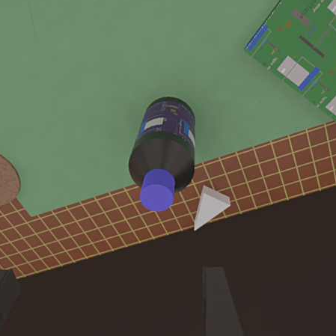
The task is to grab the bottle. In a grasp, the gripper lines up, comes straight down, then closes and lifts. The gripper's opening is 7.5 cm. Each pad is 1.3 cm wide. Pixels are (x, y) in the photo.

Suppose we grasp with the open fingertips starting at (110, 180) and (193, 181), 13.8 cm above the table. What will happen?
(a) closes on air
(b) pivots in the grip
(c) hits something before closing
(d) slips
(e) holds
e
